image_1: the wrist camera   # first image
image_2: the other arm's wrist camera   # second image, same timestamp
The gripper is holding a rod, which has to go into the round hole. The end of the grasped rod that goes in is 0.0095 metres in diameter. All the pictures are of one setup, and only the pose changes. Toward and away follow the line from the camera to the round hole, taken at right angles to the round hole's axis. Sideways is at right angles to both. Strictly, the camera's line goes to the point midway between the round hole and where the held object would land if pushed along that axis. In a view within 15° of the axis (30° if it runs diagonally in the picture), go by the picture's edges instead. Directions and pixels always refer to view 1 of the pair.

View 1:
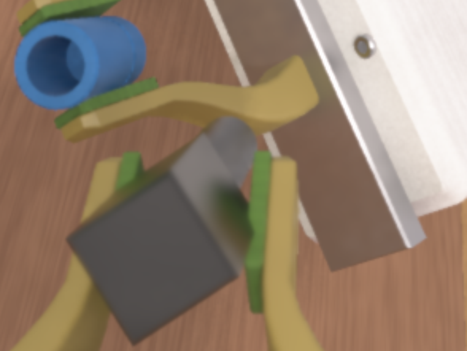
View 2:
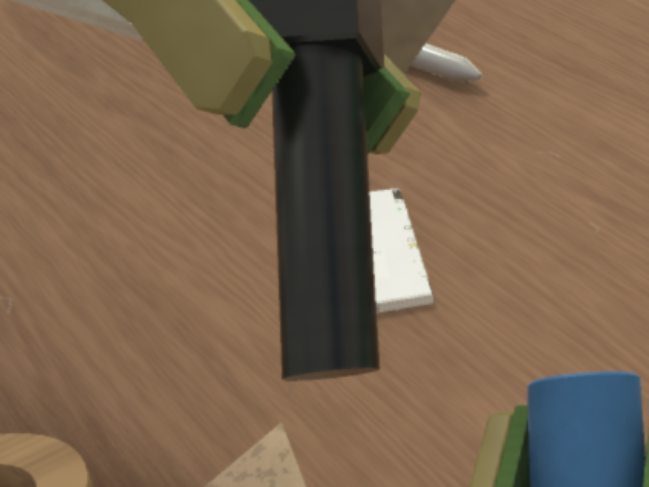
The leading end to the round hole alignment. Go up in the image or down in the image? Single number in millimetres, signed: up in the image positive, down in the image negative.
22.6

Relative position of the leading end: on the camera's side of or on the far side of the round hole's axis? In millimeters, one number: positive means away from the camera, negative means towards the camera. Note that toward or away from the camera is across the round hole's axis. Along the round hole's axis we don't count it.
-21.3

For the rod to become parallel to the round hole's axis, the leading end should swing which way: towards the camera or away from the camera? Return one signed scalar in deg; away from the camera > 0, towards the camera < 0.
-5

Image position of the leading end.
(227, 146)

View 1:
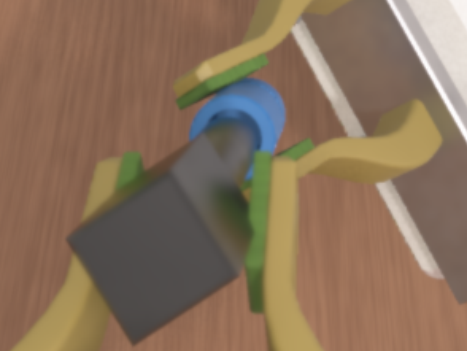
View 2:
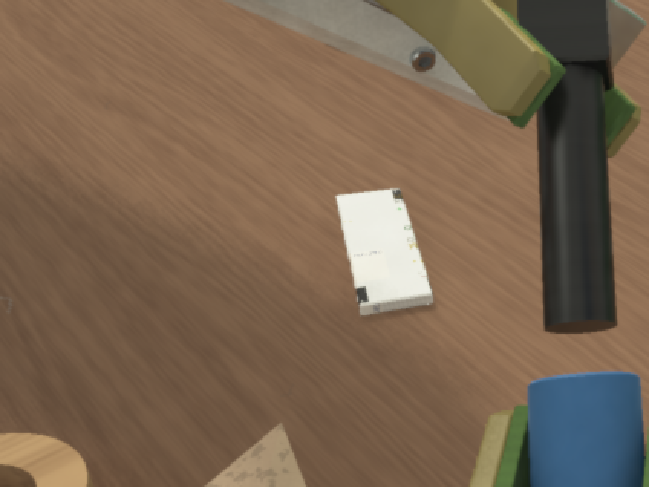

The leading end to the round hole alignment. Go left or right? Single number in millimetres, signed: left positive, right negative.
0.1

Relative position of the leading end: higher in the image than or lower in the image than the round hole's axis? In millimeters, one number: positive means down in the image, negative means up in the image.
0.1

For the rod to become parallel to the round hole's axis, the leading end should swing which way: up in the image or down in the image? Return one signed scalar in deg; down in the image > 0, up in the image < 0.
0

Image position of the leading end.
(227, 146)
